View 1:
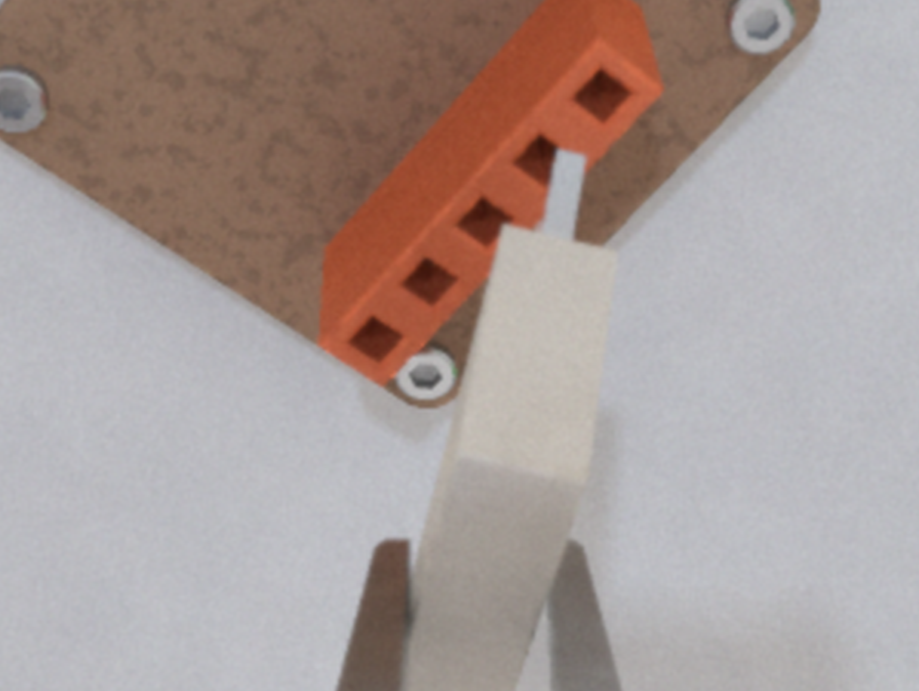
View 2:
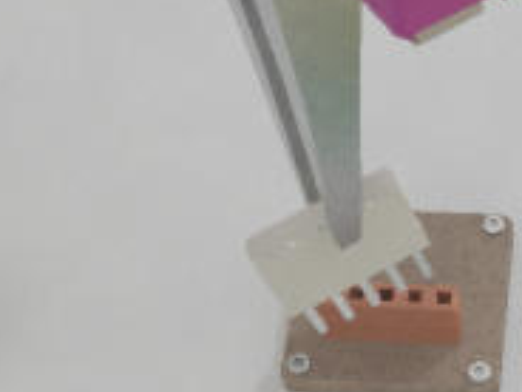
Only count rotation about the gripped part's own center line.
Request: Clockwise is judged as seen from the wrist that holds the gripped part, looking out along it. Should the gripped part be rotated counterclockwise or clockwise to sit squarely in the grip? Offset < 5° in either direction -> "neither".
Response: counterclockwise

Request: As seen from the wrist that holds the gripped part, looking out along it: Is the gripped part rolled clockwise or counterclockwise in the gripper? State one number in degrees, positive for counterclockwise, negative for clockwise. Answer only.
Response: -11

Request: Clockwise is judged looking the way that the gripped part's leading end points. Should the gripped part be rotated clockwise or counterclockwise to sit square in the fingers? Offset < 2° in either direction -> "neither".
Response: counterclockwise
